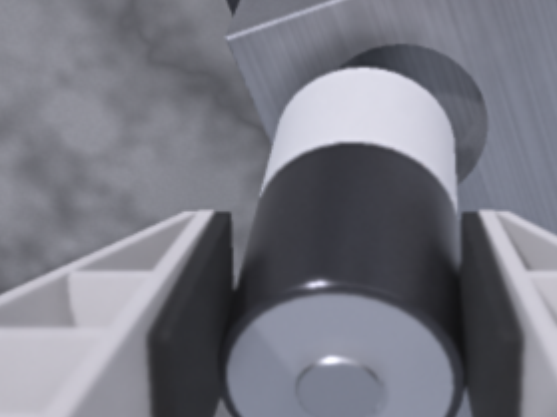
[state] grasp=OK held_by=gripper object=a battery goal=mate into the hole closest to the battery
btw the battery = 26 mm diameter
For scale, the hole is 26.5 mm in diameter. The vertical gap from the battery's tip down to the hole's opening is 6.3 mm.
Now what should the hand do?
Tilt the battery's tail end 2.8 degrees right and 5.3 degrees closer to the camera, pivoting on its tip. Move the battery 5.3 mm right. Then guide it straight in.

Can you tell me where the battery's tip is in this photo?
(364, 148)

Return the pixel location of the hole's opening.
(400, 128)

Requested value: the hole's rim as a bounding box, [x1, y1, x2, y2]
[312, 44, 487, 205]

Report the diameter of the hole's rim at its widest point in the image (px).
175 px

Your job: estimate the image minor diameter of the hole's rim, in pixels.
161 px

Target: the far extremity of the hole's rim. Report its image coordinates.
(401, 205)

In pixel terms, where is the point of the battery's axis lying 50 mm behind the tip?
(339, 384)

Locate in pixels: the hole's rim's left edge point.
(312, 130)

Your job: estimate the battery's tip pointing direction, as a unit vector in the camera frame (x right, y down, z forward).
[0.05, -0.53, 0.85]

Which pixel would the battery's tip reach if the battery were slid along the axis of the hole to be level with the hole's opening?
(365, 131)

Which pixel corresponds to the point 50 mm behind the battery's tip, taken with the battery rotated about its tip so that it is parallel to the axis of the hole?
(361, 349)
